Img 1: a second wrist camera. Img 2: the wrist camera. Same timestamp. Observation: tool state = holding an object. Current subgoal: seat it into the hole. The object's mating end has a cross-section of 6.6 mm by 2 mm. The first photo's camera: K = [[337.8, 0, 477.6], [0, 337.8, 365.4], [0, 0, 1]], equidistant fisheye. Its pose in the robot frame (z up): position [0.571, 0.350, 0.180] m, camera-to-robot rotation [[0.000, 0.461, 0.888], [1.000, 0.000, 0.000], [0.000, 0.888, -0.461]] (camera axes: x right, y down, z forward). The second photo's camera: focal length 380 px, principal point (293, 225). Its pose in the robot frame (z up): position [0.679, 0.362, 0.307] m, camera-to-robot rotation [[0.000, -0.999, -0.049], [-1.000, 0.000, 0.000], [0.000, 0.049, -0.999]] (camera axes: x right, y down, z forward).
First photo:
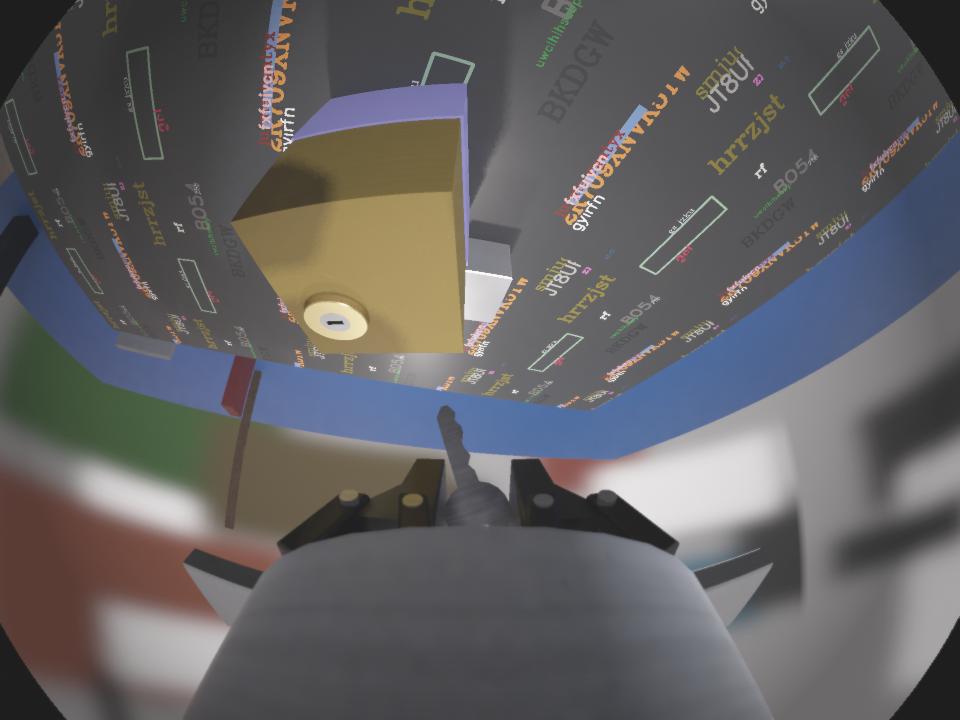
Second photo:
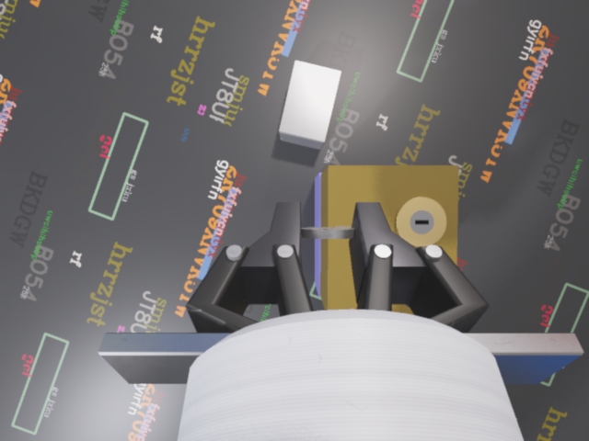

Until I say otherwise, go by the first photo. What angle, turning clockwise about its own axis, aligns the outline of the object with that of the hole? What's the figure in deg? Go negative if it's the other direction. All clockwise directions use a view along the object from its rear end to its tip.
0.0

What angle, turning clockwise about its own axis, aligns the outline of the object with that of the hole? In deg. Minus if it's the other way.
0.0

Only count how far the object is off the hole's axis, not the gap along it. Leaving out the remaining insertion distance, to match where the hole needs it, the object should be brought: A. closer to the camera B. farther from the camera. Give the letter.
B

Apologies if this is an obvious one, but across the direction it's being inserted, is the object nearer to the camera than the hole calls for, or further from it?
nearer

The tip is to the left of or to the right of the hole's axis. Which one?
Right
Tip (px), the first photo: (444, 406)
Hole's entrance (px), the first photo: (335, 322)
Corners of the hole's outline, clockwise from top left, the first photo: (325, 321), (342, 320), (344, 324), (328, 324)
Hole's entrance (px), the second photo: (421, 222)
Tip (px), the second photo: (345, 228)
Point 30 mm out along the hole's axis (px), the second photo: (444, 225)
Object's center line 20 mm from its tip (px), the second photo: (336, 230)
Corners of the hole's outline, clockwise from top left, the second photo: (415, 219), (428, 219), (428, 224), (415, 224)
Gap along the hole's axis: 34 mm
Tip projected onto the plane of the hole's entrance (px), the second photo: (336, 224)
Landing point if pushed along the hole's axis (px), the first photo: (448, 318)
